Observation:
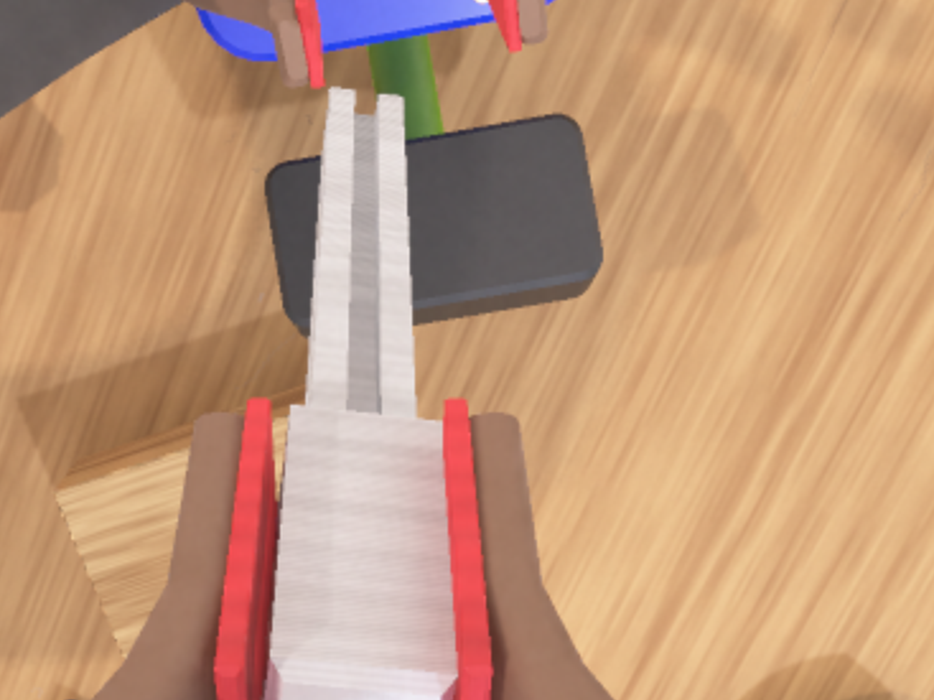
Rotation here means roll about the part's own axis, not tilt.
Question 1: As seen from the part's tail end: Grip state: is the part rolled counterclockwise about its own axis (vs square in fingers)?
no
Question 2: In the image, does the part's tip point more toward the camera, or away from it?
away
